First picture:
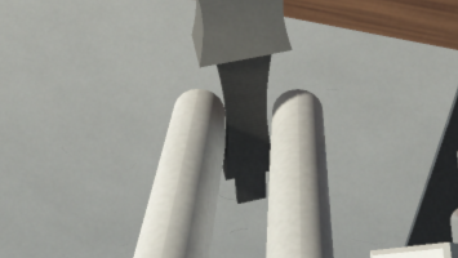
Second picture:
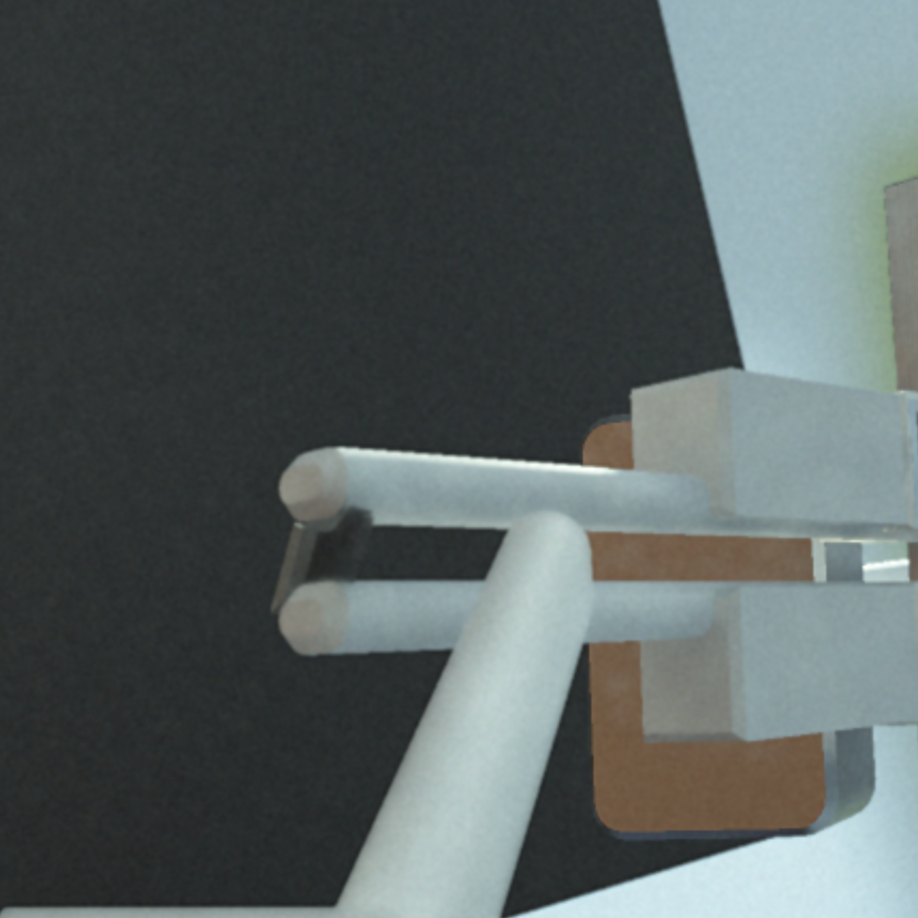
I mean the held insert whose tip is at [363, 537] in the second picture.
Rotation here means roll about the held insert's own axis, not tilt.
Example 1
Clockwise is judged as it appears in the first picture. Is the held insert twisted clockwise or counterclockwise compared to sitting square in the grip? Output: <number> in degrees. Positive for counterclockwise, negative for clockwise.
14
